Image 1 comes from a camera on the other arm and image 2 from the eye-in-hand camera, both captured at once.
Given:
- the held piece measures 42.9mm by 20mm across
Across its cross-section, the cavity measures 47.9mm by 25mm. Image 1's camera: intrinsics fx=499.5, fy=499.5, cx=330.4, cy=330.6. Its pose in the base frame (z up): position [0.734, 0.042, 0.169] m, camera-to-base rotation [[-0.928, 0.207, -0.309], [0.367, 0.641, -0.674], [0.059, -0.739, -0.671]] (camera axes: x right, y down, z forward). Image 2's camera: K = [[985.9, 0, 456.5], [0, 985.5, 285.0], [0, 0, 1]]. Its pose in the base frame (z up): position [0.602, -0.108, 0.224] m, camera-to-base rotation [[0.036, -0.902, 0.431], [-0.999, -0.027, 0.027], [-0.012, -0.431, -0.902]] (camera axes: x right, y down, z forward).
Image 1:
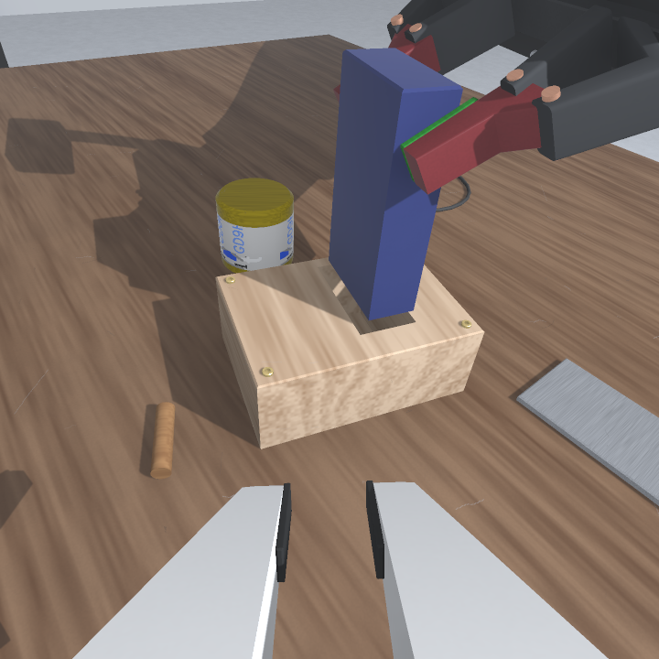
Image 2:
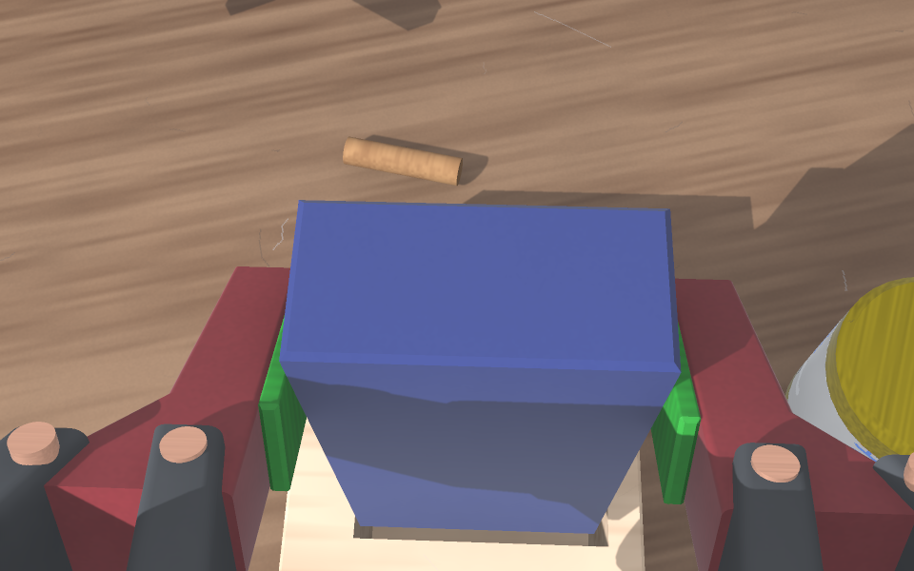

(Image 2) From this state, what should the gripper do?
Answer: It's lined up and straight, so guide it straight in.
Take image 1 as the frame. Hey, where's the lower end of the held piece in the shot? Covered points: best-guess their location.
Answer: (368, 285)
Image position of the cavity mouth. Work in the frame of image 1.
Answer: (364, 293)
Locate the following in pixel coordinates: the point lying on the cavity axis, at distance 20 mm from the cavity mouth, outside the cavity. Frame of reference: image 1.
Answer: (369, 254)
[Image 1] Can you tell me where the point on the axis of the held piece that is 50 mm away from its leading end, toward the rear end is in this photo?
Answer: (383, 174)
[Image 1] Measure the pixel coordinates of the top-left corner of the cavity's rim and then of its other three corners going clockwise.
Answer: (317, 267), (367, 258), (416, 322), (360, 335)
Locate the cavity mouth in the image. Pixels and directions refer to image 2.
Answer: (482, 476)
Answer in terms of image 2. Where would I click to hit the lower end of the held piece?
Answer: (478, 477)
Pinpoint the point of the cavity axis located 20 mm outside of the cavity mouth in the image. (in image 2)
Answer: (483, 447)
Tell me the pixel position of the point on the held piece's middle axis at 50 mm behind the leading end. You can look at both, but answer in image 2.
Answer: (479, 387)
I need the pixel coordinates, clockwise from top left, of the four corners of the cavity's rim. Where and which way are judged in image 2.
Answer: (363, 410), (604, 418), (608, 546), (353, 538)
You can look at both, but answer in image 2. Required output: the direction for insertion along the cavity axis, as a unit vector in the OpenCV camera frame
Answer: [0.01, 0.43, 0.90]
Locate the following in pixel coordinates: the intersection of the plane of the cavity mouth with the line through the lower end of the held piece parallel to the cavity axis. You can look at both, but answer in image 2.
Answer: (478, 483)
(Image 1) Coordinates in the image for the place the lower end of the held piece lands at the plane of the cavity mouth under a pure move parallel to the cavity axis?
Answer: (367, 293)
